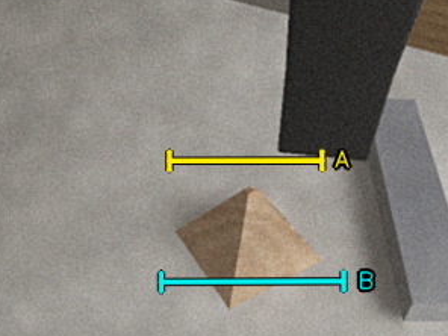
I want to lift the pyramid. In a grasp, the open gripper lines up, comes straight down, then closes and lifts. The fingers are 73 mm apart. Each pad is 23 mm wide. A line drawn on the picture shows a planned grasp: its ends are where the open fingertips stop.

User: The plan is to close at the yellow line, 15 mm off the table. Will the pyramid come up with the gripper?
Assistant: No
